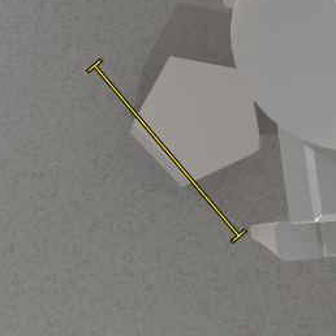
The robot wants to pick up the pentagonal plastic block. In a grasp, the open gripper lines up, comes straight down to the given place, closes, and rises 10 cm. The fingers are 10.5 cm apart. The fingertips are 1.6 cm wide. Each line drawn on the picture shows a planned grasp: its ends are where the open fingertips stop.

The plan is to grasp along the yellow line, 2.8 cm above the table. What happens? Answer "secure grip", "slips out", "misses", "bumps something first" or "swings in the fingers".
misses
